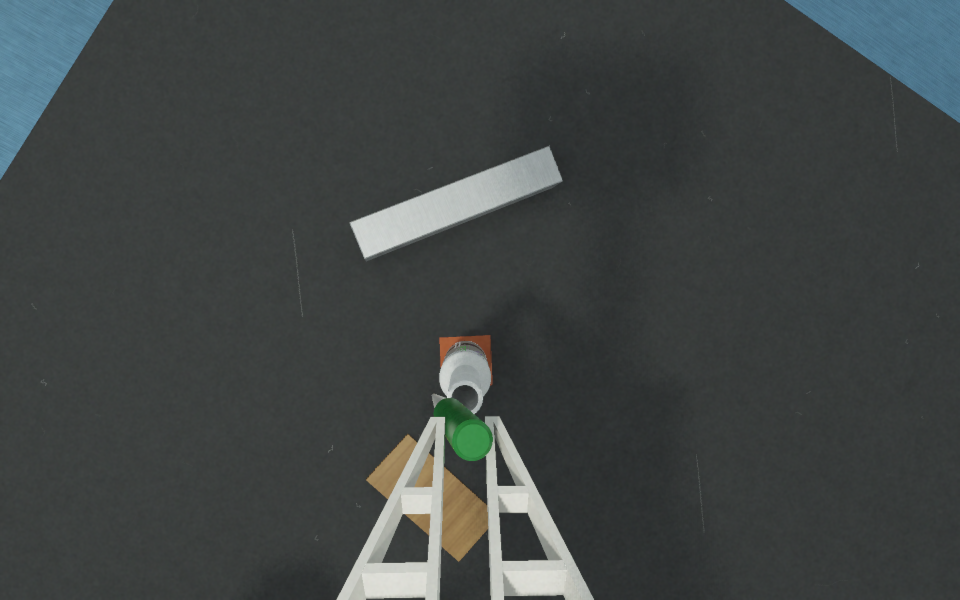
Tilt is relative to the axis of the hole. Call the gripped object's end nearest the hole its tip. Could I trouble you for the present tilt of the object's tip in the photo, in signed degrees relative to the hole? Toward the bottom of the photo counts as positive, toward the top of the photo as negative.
+4°
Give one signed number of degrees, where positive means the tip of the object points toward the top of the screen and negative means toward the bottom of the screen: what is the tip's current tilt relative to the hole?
-4
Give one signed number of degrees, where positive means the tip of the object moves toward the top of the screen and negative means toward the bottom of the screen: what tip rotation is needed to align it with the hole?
4
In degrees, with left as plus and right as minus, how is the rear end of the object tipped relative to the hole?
-8°
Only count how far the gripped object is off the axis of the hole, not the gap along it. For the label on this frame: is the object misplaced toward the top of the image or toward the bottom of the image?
Top
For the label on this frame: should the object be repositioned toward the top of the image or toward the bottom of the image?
Bottom
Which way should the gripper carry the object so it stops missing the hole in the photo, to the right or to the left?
It should carry it to the right.
